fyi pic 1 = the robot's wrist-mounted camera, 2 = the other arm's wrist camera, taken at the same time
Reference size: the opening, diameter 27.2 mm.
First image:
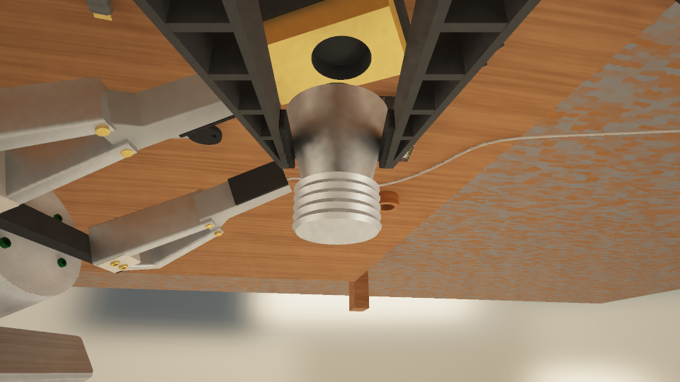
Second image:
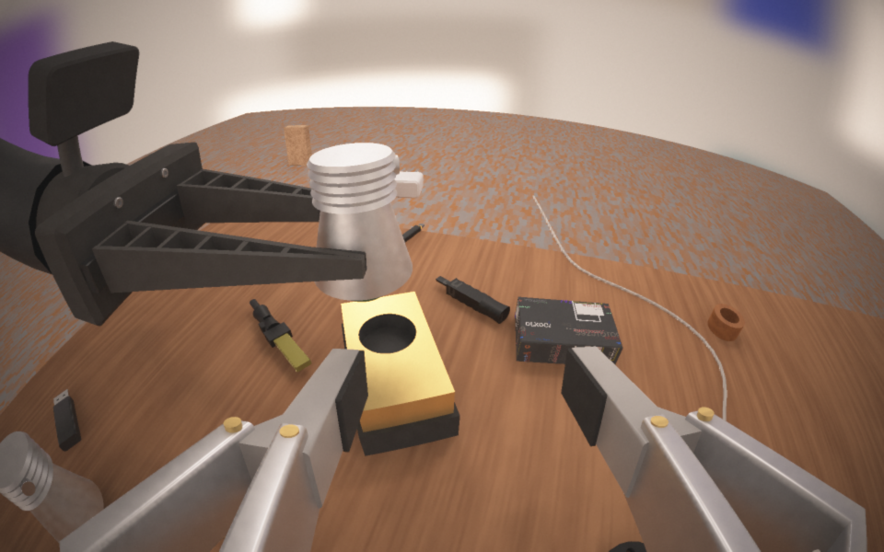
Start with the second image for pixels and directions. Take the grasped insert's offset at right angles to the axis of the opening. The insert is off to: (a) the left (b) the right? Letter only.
a
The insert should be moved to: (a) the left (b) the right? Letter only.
b
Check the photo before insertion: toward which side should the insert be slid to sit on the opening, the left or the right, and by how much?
The right, 7.1 mm
